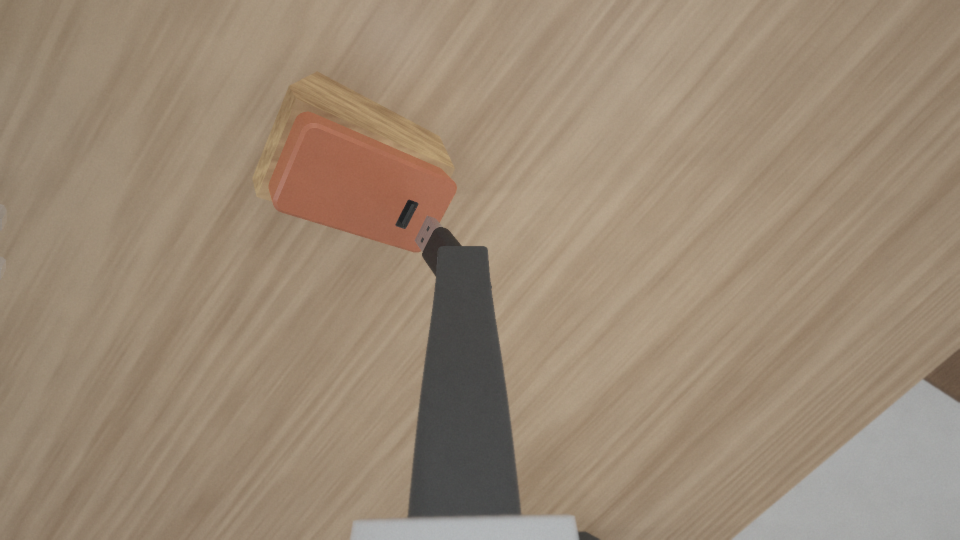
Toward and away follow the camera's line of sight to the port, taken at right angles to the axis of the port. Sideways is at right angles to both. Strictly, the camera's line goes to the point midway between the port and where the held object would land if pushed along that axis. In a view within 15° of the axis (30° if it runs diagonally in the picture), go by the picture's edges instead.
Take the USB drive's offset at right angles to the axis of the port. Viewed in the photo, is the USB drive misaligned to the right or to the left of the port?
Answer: Right
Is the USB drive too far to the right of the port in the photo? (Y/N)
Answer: Y
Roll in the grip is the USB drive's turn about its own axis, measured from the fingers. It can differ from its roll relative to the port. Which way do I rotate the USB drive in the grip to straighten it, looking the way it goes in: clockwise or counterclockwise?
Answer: counterclockwise
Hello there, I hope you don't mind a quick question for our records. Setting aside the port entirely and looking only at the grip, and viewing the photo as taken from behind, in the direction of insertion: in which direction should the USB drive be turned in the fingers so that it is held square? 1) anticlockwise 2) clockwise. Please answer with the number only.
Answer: 1
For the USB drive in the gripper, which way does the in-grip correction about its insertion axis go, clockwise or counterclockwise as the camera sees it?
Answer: counterclockwise
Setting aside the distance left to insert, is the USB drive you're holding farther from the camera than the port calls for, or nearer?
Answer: Farther
